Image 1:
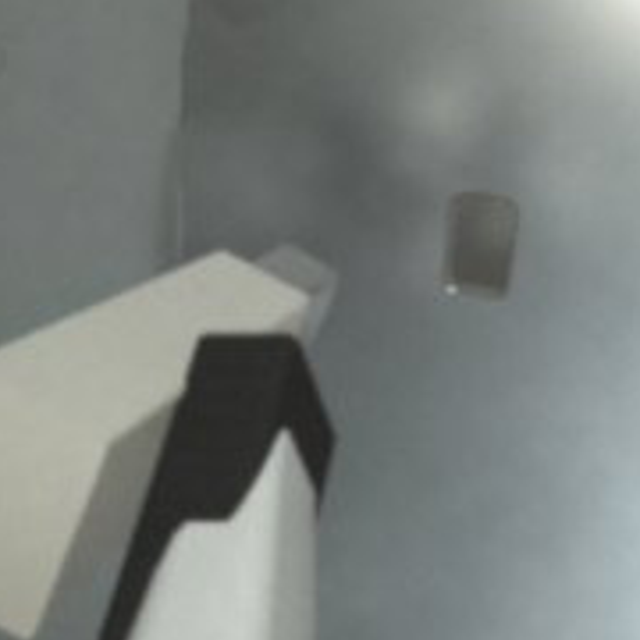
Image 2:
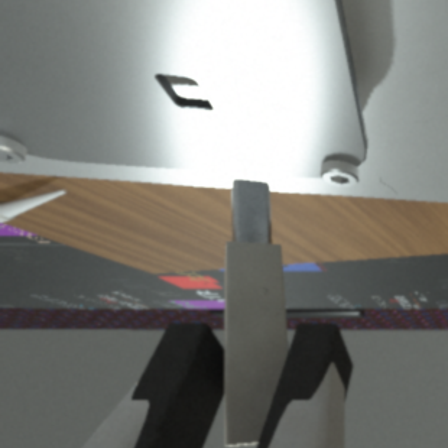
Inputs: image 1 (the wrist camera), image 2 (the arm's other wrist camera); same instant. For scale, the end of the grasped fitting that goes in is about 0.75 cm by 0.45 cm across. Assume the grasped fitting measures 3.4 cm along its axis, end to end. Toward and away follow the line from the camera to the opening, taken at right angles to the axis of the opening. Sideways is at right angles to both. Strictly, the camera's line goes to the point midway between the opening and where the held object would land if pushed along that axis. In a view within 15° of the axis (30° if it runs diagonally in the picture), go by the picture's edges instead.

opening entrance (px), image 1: (480, 245)
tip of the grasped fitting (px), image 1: (294, 302)
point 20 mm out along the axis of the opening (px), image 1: (425, 324)
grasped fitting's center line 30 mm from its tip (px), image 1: (48, 470)
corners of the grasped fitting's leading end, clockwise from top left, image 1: (284, 240), (344, 272), (304, 362), (246, 331)
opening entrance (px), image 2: (185, 93)
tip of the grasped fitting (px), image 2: (249, 190)
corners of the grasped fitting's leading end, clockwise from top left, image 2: (232, 176), (270, 181), (265, 203), (230, 199)
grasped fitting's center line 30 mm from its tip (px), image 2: (257, 409)
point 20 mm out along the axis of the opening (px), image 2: (172, 228)
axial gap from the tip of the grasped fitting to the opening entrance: 14.6 mm
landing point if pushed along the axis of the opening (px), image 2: (257, 93)
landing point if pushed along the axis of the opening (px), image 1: (351, 247)
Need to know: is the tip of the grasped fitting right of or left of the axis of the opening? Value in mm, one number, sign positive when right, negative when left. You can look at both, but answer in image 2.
+8.8
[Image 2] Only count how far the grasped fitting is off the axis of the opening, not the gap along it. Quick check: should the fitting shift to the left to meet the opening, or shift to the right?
It should shift to the left.
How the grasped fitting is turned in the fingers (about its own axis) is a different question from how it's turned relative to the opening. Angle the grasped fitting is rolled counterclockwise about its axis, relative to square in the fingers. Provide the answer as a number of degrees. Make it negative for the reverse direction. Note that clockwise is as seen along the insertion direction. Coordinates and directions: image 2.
-28
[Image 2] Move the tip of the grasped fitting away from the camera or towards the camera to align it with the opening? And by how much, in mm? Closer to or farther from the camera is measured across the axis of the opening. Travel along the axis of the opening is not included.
away, 5.2 mm
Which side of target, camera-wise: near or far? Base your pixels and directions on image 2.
Near.
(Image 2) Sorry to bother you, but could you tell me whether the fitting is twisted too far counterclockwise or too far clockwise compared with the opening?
Clockwise
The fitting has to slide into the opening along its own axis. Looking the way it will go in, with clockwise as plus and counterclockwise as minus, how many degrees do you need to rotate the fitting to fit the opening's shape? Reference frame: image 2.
-19°
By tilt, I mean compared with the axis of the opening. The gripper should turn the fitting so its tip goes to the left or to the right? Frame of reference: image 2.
So the tip goes to the right.
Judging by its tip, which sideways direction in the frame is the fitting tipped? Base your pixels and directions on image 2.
Left
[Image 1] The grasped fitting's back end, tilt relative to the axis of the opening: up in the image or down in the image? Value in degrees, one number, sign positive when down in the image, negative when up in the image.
-1
